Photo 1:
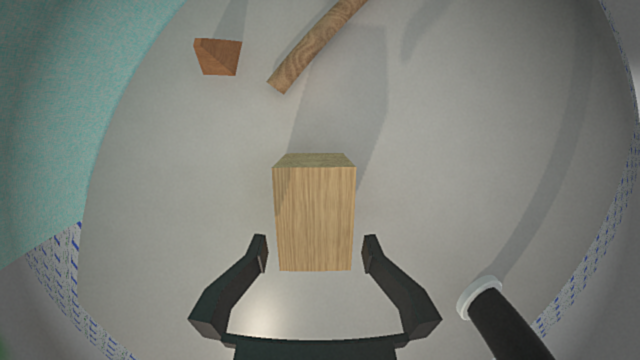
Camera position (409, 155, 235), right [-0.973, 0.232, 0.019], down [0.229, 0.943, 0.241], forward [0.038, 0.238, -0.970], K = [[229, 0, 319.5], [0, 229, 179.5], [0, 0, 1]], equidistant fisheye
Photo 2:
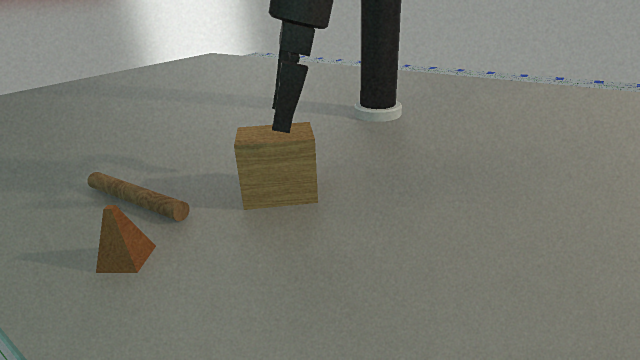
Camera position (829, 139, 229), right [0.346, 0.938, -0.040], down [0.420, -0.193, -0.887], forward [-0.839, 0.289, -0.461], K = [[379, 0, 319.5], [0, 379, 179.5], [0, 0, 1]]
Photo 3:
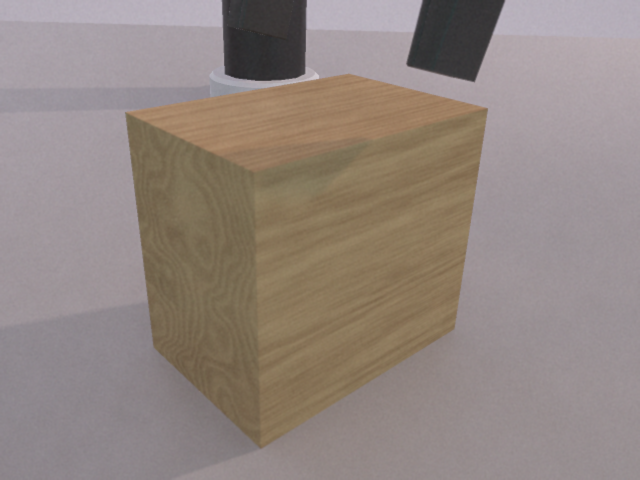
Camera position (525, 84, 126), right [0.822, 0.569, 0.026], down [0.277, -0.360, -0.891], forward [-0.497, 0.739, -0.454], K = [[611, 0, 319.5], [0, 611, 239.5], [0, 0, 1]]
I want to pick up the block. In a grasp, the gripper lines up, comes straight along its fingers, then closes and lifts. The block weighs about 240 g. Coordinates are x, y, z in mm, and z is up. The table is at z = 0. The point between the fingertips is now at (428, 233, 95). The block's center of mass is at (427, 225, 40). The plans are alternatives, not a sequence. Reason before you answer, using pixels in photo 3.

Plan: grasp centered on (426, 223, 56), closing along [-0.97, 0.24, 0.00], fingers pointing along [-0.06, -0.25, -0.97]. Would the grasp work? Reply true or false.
Open fingertips: (241, 159) and (386, 227)
Their height above the table: 56 mm
Way in: clear.
The fingers overlap it by 27 mm from their tips.
Width at the pads: 58 mm
Once gripped, the pads press on it head-on.
Weight: about 240 g
Center of mass: (311, 234)
The pads can hold that.
Answer: true

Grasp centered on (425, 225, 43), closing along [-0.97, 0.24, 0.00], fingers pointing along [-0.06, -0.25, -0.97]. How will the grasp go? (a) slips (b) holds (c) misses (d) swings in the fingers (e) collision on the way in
Open fingertips: (244, 191) and (384, 264)
Their height above the table: 43 mm
Way in: clear.
The fingers overlap it by 40 mm from their tips.
Width at the pads: 58 mm
Once gripped, the pads press on it head-on.
Weight: about 240 g
Center of mass: (311, 234)
The pads can hold that.
Answer: b

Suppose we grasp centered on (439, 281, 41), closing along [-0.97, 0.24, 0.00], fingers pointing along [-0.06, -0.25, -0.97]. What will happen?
Open fingertips: (361, 164) and (502, 219)
Their height above the table: 41 mm
Way in: clear.
Between the pads: nothing. They close 5 mm to the side of it.
Answer: The fingers miss it, and close on air.

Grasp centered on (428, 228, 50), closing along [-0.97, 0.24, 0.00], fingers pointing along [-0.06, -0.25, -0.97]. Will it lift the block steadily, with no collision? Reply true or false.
Open fingertips: (256, 174) and (401, 243)
Their height above the table: 50 mm
Way in: clear.
The fingers overlap it by 33 mm from their tips.
Width at the pads: 58 mm
Once gripped, the pads press on it head-on.
Weight: about 240 g
Center of mass: (311, 234)
The pads can hold that.
Answer: true

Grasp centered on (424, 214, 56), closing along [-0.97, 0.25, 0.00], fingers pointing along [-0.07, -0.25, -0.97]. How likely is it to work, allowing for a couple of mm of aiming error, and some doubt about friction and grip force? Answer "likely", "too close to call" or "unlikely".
Open fingertips: (220, 164) and (362, 237)
Their height above the table: 56 mm
Way in: clear.
The fingers overlap it by 27 mm from their tips.
Width at the pads: 59 mm
Once gripped, the pads press on it head-on.
Weight: about 240 g
Center of mass: (311, 234)
The pads can hold that.
Answer: likely

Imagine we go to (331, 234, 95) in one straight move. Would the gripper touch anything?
Path of the gripper's tip: (336, 50) to (112, 17)
Height above the table: 95 mm to 95 mm
Nothing is in the way.
Answer: No
